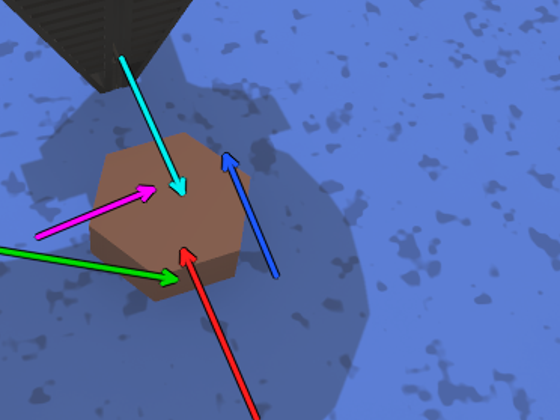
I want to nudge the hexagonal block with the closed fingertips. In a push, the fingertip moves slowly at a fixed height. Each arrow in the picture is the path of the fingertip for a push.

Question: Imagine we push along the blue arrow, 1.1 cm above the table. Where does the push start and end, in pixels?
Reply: From (276, 275) to (225, 155)

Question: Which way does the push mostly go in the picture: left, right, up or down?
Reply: up

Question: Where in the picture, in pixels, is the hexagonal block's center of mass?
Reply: (170, 215)

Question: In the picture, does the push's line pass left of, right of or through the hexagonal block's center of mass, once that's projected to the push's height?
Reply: Right of it

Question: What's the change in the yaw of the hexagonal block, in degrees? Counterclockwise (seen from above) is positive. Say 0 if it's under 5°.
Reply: 23
